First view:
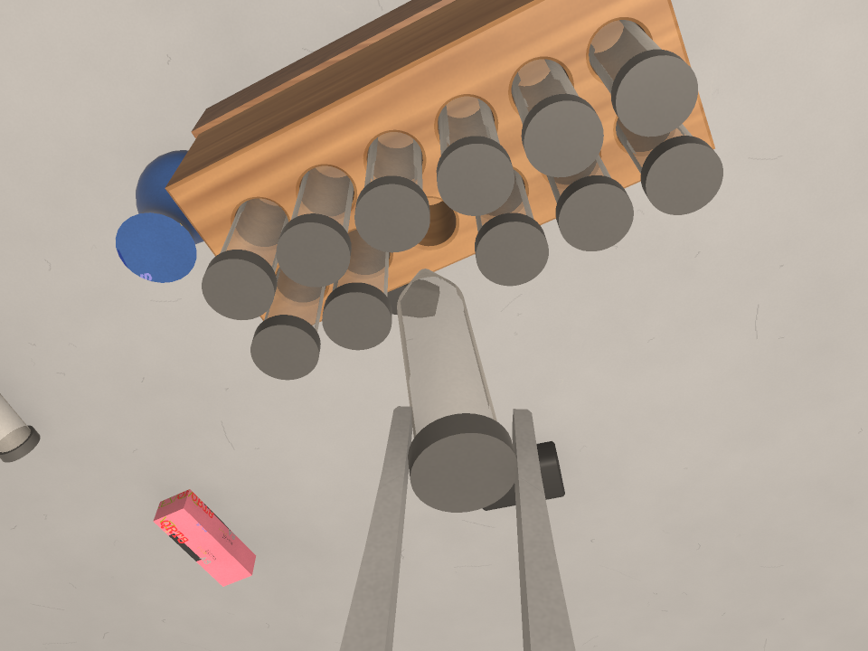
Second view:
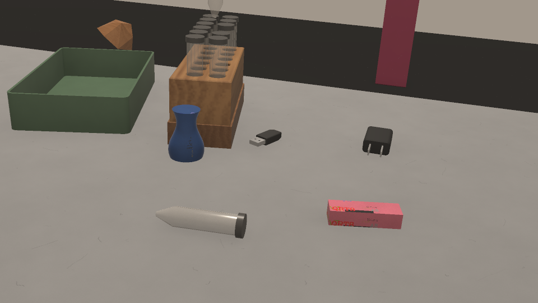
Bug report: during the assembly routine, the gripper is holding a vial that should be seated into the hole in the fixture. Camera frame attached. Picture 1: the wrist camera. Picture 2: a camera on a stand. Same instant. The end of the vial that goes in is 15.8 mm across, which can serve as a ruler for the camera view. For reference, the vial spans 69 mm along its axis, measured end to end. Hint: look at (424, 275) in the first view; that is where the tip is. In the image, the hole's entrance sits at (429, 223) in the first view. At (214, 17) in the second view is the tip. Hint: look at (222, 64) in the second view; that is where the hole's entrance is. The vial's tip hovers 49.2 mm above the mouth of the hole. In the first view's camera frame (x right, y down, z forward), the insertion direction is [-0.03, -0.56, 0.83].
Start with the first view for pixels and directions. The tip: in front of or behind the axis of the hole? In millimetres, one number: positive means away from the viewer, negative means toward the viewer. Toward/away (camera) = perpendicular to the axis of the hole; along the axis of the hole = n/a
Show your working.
The first view: tip at (424, 275), hole at (429, 223)
The second view: tip at (214, 17), hole at (222, 64)
Let g be the gap along the axis, d the offset away from the first view's camera, and s the offset to the right in the first view
s ≈ -1.9 mm
In the first view it looks 12.6 mm out along the axis: 0.45 g + 0.89 d + 0.01 s = 12.6
In the second view it looks 48.5 mm out along the axis: 0.97 g - 0.13 d + 0.22 s = 48.5
Solving: g = 49.0 mm, d = -10.6 mm
Answer: -10.6

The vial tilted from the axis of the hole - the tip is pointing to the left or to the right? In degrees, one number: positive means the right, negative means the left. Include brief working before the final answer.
Tip at (424, 275)
50 mm back along its center line: (450, 404)
If it were straight, that would be at (429, 405)
The difference has a component of 21.6 px to the right
At about 5.16 px/mm, that's 21.6 / 5.16 = 4.2 mm
Its rear end leans asin(4.2 / 50) = 5° that way, so its tip points to the left
Answer: -5

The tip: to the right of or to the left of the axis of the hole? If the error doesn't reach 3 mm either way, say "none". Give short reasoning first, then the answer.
Tip at (424, 275), hole at (429, 223)
Gap along the axis ≈ 49.2 mm
Pushed straight in, it lands at (422, 192)
Its miss has a component of 6.2 px to the left
Scale that way ≈ 3.31 px/mm
Offset = 6.2 / 3.31 = 1.9 mm
Answer: none
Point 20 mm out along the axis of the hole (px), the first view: (431, 255)
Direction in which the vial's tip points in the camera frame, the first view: [-0.11, -0.55, 0.83]
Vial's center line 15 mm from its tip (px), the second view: (215, 2)
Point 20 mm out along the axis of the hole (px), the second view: (223, 45)
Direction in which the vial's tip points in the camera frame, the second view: [-0.09, 0.94, 0.32]
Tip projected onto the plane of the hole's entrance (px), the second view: (213, 62)
